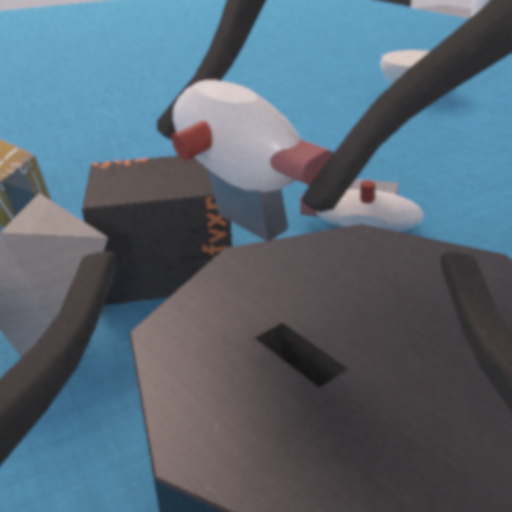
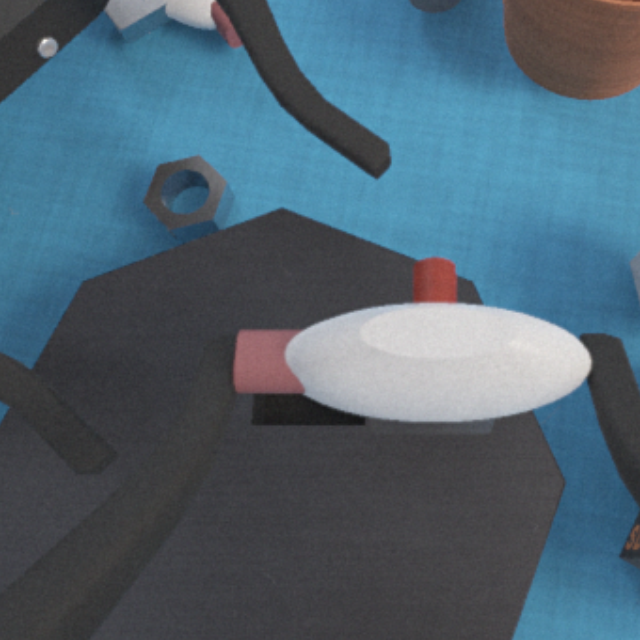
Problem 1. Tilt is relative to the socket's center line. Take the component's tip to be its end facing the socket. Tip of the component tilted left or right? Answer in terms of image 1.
Right

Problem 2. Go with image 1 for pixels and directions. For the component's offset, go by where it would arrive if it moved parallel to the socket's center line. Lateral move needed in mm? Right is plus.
11 mm

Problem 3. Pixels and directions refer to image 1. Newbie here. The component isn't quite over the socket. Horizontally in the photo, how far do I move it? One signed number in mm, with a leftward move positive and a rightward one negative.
-11 mm

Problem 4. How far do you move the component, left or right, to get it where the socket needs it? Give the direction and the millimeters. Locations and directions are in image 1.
11 mm right

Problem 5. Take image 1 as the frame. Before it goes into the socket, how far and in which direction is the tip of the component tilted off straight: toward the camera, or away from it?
5.5° away from the camera

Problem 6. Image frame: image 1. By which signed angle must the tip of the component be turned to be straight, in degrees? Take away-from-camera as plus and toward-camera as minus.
-5.5°

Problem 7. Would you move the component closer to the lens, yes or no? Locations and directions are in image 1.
Yes
